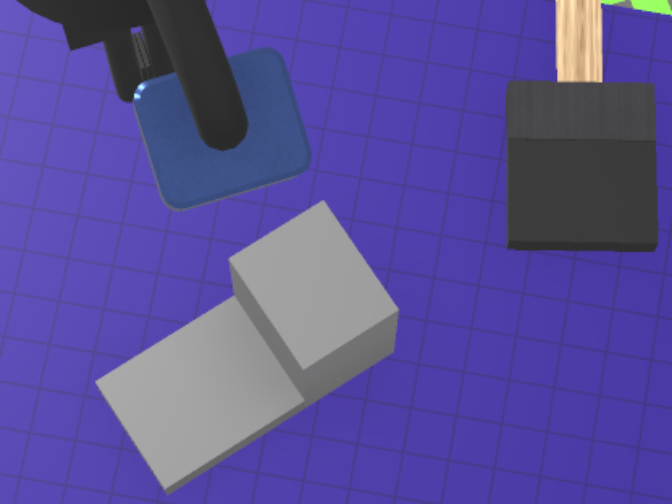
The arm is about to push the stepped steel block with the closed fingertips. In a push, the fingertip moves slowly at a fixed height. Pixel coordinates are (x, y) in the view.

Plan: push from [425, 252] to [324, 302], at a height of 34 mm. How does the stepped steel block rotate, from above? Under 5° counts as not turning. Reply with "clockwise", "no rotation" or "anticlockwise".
no rotation
